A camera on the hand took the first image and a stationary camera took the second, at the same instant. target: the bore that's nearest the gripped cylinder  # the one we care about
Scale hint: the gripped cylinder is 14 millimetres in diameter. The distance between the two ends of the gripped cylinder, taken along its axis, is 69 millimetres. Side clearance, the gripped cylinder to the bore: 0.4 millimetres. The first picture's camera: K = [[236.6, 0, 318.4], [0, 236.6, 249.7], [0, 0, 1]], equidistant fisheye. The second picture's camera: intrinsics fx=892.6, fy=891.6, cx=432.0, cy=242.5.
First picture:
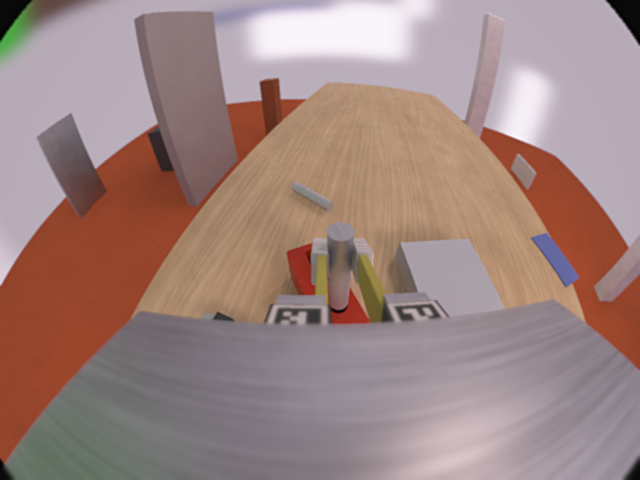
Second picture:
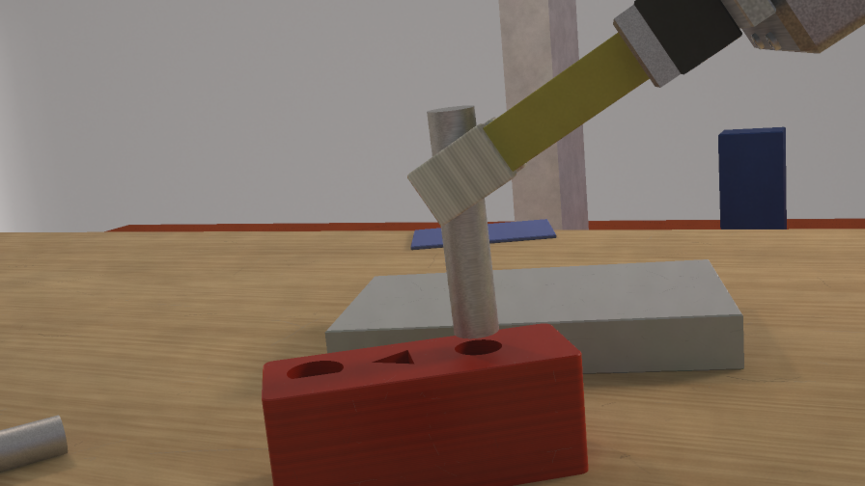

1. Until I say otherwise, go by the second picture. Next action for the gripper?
It's lined up and straight, so slide it straight in.
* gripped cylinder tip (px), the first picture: (338, 301)
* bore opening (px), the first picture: (338, 304)
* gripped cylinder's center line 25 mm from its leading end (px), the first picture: (339, 281)
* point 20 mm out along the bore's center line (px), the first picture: (339, 290)
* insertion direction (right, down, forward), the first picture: [0.02, 0.66, 0.75]
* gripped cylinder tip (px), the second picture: (476, 330)
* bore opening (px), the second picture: (478, 347)
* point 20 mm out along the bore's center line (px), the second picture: (473, 285)
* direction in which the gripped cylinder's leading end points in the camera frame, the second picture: [0.12, 0.97, 0.22]
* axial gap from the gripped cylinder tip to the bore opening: 5.3 mm
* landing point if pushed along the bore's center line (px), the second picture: (477, 347)
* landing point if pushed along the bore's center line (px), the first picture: (338, 304)
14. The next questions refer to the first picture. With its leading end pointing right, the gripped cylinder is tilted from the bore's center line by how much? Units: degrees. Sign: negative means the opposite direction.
2
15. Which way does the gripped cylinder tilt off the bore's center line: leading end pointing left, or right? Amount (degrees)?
2 deg right
